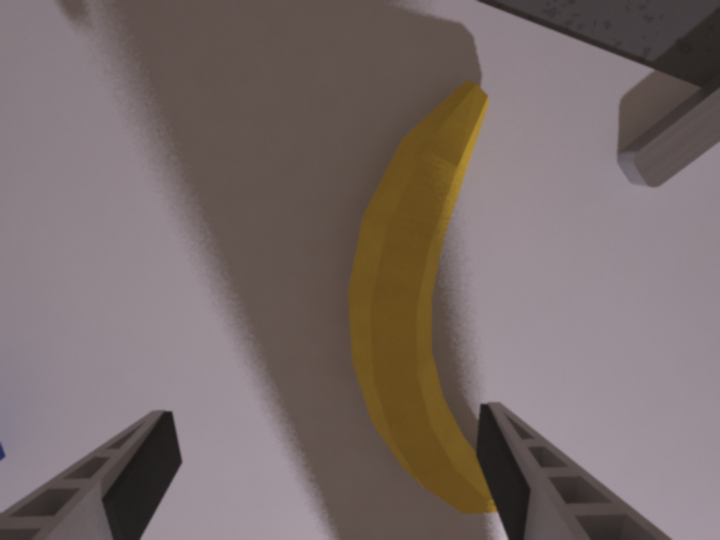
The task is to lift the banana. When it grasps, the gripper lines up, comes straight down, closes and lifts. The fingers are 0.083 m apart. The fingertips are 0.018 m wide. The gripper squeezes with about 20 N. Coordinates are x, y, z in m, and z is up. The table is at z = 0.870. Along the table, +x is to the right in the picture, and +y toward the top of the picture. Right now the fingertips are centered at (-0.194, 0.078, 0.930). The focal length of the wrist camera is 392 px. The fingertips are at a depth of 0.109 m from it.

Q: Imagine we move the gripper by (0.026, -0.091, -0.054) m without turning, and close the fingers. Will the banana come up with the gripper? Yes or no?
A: No

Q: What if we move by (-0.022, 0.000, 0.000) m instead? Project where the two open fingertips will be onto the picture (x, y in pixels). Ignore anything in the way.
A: (99, 436) and (398, 429)

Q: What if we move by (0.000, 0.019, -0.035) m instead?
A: (214, 319) and (452, 314)
